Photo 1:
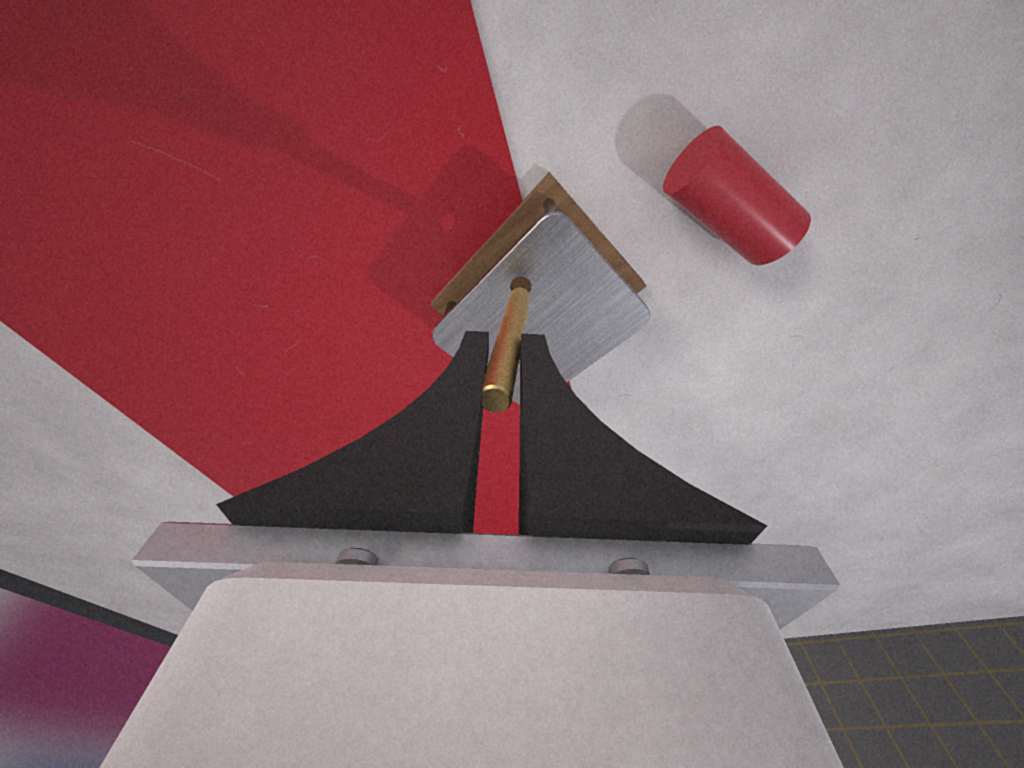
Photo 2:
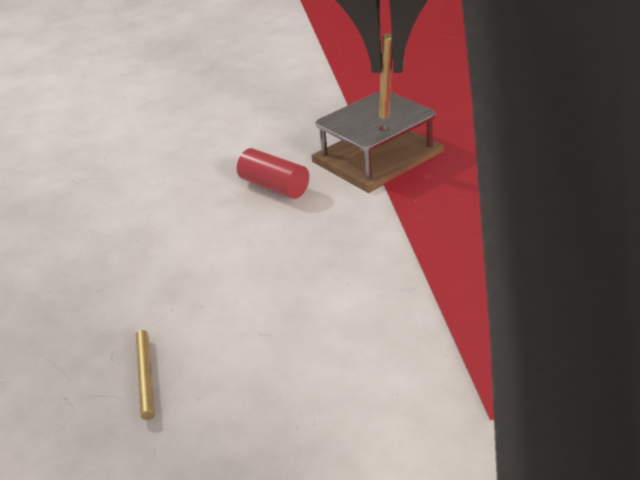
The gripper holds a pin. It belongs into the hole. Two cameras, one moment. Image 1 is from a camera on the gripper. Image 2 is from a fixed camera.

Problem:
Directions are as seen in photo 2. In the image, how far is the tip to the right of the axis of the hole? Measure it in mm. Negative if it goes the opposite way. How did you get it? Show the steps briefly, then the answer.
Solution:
Tip at (383, 116), hole at (384, 128)
Gap along the axis ≈ 10.6 mm
Pushed straight in, it lands at (384, 129)
Its miss has a component of 0.4 px to the right
Scale that way ≈ 1.31 px/mm
Offset = 0.4 / 1.31 = 0.3 mm
Answer: 0.3
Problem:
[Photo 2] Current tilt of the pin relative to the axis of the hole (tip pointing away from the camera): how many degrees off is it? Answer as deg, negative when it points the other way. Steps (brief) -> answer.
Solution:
Tip at (383, 116)
50 mm back along its center line: (386, 59)
If it were straight, that would be at (381, 54)
The difference has a component of 3.9 px nearer to the camera
At about 0.57 px/mm, that's 3.9 / 0.57 = 6.8 mm
Its rear end leans asin(6.8 / 50) = 8° that way, so its tip points further from the camera
Answer: 8
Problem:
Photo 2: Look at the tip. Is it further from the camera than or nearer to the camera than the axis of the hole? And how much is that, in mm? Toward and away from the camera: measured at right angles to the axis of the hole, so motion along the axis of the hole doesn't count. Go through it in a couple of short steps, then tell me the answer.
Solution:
Photo 2: tip at (383, 116), hole at (384, 128)
Photo 1: tip at (520, 297), hole at (520, 286)
Let g be the gap along the axis, d the offset away from photo 2's camera, and s the offset to the right in photo 2
s ≈ 0.3 mm
In photo 2 it looks 8.9 mm out along the axis: 0.88 g + 0.48 d = 8.9
In photo 1 it looks 3.8 mm out along the axis: 0.43 g + 0.9 d + 0.04 s = 3.8
Solving: g = 10.6 mm, d = -0.8 mm
Answer: 0.8 mm nearer
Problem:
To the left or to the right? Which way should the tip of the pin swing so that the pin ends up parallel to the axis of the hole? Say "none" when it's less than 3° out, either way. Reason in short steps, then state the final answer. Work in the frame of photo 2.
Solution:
Tip at (383, 116)
50 mm back along its center line: (386, 59)
If it were straight, that would be at (381, 54)
The difference has a component of 5.6 px to the right
At about 1.4 px/mm, that's 5.6 / 1.4 = 4.0 mm
Its rear end leans asin(4.0 / 50) = 5° that way, so its tip points to the left
Answer: Right
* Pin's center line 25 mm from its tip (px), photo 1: (513, 323)
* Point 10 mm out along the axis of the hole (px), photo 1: (521, 298)
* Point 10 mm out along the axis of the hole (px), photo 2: (383, 116)
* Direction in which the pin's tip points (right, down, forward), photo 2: [0.01, 0.72, 0.70]
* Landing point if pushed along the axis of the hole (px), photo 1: (519, 284)
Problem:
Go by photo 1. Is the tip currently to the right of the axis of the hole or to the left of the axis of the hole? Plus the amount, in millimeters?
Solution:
0.3 mm left
